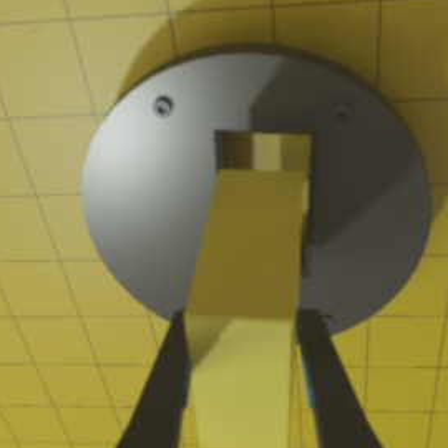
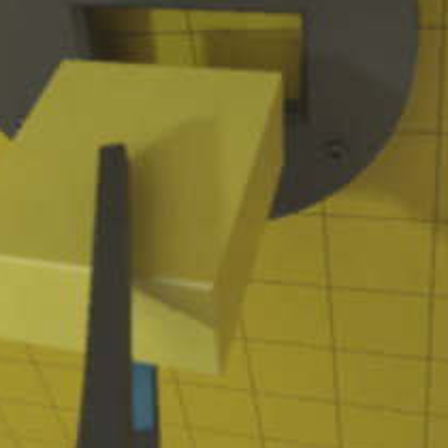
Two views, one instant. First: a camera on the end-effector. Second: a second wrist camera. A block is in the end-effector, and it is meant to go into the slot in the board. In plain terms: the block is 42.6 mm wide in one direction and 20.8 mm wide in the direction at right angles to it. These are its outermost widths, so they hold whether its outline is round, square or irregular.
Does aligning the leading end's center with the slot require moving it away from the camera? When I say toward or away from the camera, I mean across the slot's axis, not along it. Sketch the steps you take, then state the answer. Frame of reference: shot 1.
Shot 1: leading end at (262,239), slot at (266,209)
Shot 2: leading end at (174,110), slot at (189,65)
Let g be the gap along the axis, d the offset away from shot 1's camera, and s the offset to the right in shot 1
s ≈ 0.0 mm
In shot 1 it looks 7.9 mm out along the axis: 0.57 g + 0.82 d = 7.9
In shot 2 it looks 0.9 mm across the axis (right is positive): -0.95 d + 0.32 s = 0.9
Solving: g = 15.2 mm, d = -0.9 mm
=> yes
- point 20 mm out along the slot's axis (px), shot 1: (260,253)
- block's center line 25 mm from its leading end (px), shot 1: (253,301)
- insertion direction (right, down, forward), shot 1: [0.10, -0.68, 0.72]
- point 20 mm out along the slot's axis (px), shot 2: (163,123)
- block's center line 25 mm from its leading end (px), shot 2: (137,193)
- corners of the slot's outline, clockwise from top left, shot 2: (78,11), (298,20), (298,119), (97,104)
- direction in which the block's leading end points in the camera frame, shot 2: [0.30, -0.69, 0.66]
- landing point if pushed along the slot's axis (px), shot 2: (193,66)
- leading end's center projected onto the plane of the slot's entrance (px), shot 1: (266,206)
